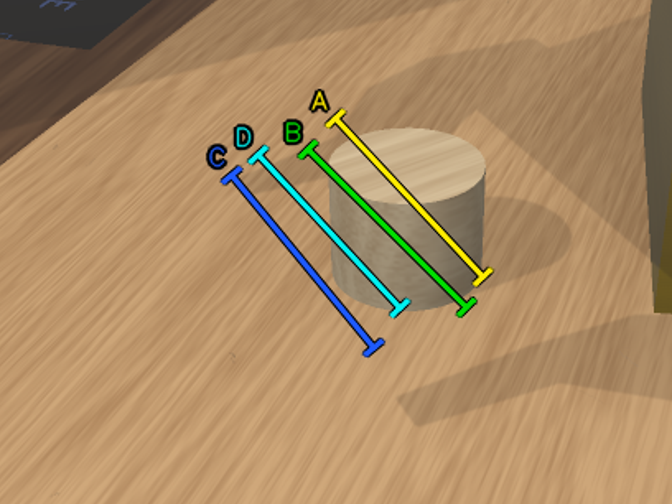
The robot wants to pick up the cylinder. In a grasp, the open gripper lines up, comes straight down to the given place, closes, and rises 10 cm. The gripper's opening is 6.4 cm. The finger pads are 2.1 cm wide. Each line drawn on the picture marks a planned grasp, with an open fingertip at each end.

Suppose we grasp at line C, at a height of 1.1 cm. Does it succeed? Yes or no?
No
